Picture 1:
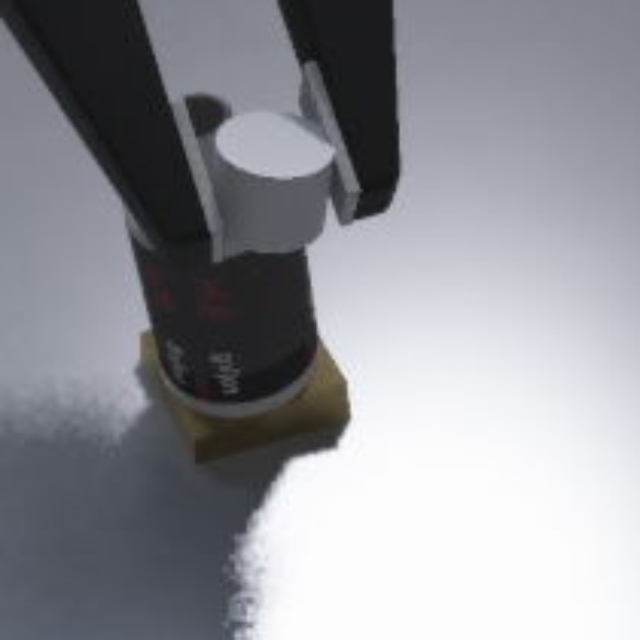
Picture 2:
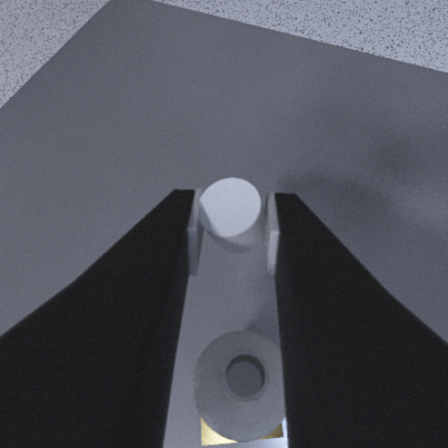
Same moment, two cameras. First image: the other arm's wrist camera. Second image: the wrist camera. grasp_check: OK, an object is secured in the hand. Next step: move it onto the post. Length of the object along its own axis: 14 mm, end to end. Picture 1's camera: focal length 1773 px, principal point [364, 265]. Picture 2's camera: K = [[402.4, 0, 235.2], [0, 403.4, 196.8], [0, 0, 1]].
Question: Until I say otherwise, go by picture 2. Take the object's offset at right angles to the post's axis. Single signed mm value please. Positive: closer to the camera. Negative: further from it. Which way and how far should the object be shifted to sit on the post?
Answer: 40.7

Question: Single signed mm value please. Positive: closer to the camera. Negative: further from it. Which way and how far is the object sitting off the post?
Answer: -40.7

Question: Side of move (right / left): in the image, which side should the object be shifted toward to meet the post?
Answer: Right

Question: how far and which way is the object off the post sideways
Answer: 6.7 mm left

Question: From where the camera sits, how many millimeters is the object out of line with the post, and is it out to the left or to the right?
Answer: 6.7 mm, to the left

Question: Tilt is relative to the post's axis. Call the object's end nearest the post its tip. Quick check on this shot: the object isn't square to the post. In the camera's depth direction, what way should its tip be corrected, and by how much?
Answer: Toward the camera, 5°

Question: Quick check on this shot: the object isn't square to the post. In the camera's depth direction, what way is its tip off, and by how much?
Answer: Away from the camera, 5°

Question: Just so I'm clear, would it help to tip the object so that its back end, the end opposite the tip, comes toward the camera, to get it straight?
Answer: No

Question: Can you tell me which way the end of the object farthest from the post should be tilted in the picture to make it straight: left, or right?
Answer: Right

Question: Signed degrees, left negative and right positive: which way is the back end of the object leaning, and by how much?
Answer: -13°

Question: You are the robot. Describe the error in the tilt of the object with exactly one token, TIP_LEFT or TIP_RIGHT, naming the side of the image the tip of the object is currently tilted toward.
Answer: TIP_RIGHT
